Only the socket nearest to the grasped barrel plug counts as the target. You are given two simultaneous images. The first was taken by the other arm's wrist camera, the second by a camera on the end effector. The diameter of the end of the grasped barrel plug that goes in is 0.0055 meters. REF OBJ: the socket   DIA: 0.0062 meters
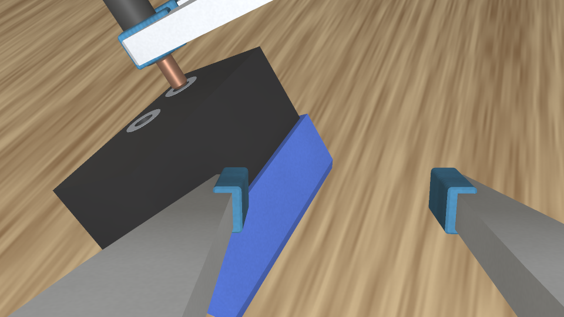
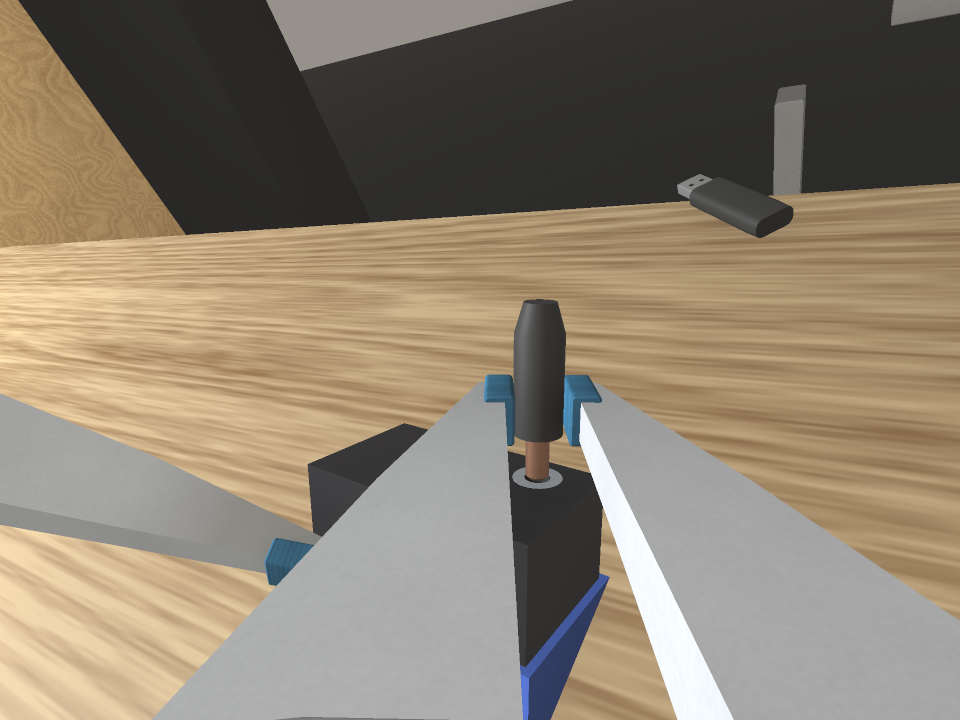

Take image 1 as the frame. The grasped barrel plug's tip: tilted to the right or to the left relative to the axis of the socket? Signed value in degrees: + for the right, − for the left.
0
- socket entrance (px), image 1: (181, 86)
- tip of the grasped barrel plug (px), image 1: (181, 86)
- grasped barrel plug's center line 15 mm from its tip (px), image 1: (154, 45)
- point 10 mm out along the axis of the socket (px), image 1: (163, 59)
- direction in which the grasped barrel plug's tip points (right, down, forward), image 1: [0.47, 0.79, 0.40]
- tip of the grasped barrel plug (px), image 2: (536, 477)
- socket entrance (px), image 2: (537, 477)
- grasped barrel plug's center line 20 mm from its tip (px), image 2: (538, 395)
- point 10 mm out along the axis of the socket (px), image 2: (538, 437)
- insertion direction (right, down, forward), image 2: [0.00, 0.97, 0.24]
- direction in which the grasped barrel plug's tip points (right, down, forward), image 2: [0.01, 0.97, 0.25]
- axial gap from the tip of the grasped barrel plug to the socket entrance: 0.2 mm
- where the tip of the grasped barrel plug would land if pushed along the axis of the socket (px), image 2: (536, 477)
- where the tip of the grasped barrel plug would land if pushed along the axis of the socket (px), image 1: (181, 86)

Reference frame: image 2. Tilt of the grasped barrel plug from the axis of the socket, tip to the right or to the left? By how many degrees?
0°
